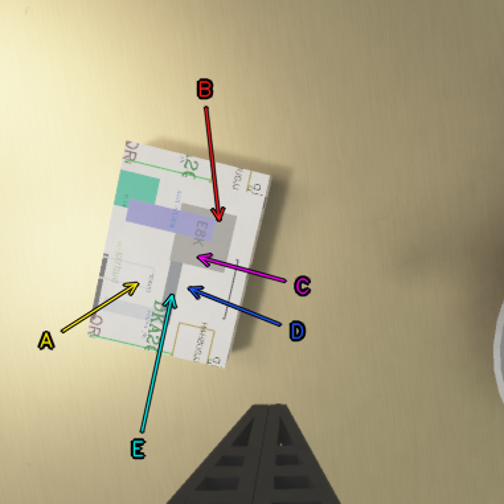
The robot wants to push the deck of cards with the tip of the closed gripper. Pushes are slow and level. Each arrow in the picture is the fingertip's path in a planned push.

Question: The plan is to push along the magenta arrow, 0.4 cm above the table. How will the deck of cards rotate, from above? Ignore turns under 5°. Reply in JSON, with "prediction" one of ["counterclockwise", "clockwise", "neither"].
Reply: {"prediction": "neither"}

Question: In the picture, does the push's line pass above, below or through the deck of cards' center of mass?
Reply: Through it

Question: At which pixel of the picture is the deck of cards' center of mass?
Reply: [182, 254]
